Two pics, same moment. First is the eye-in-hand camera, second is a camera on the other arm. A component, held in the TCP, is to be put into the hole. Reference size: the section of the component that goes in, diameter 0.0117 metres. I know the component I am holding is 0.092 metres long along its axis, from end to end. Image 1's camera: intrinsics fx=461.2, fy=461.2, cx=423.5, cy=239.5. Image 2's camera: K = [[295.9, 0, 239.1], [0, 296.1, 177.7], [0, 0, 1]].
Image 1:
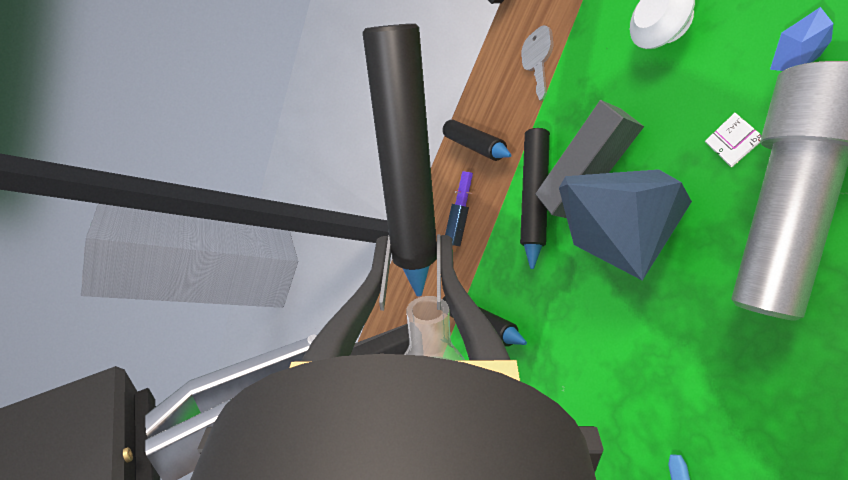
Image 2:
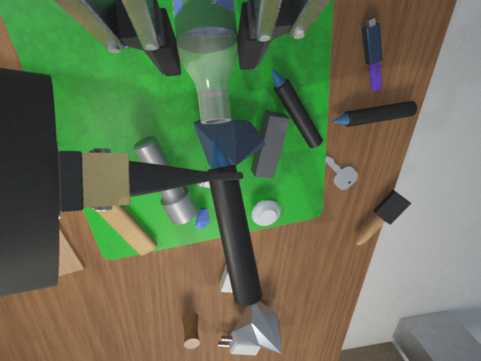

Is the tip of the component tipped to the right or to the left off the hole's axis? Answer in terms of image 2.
Left
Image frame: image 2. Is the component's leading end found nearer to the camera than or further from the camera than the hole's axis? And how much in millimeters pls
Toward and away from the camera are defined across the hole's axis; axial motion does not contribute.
Nearer, 4.0 mm
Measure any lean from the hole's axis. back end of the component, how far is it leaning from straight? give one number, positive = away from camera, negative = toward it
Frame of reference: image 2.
+2°
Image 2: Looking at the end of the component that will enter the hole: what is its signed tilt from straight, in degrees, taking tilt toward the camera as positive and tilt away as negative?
2°
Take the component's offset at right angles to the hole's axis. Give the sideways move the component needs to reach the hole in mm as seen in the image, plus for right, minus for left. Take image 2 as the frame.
+1.6 mm
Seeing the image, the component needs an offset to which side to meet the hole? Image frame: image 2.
The right
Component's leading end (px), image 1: [419, 294]
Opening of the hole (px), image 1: [427, 309]
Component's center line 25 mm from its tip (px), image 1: [412, 235]
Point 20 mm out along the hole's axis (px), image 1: [424, 268]
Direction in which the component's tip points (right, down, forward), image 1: [0.08, 0.89, 0.45]
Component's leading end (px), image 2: [215, 139]
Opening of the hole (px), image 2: [216, 121]
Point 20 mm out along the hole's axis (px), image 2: [220, 157]
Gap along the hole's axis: 10.5 mm
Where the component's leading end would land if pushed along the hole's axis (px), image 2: [213, 120]
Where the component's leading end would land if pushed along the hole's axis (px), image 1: [420, 315]
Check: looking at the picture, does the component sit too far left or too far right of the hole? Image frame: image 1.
Too far left
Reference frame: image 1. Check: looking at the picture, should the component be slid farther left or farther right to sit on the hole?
Farther right
